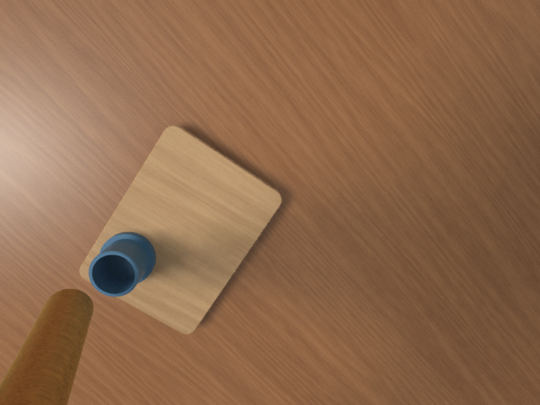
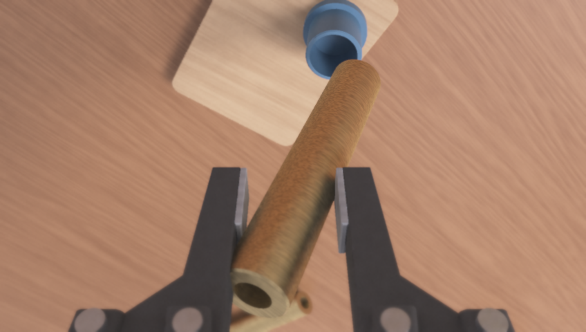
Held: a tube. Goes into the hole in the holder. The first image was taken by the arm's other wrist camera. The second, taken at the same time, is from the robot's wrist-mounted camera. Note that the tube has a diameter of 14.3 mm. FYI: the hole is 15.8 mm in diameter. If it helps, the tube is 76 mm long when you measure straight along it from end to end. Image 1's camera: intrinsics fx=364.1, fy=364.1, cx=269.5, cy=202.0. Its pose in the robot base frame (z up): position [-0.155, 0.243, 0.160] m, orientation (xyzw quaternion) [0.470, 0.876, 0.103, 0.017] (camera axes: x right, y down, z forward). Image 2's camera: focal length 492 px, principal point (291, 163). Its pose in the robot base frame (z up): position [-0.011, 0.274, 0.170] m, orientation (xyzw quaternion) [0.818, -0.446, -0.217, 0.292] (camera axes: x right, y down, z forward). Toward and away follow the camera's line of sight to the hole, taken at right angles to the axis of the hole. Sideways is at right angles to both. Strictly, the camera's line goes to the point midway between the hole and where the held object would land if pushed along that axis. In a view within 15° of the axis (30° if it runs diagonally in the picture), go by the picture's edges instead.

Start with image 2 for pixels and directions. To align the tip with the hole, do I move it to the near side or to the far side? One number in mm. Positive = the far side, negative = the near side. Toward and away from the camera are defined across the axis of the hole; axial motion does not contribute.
4

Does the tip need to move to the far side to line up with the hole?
Yes
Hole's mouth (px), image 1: (113, 274)
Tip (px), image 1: (69, 309)
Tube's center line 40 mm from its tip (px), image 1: (34, 394)
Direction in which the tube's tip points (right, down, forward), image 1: [-0.32, -0.20, 0.93]
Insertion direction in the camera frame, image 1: [-0.07, -0.20, 0.98]
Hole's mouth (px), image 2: (333, 56)
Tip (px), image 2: (356, 81)
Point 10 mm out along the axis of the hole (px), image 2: (332, 73)
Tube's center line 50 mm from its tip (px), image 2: (299, 198)
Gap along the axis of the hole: 20 mm
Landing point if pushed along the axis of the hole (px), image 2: (356, 47)
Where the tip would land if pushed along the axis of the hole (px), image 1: (94, 283)
